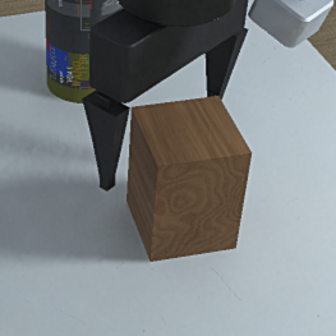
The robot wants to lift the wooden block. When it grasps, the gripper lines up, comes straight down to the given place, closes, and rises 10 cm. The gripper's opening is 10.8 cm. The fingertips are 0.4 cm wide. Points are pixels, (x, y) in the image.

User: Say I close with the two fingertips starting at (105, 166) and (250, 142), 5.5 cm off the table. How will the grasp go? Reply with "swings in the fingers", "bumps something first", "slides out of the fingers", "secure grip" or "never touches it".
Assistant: secure grip
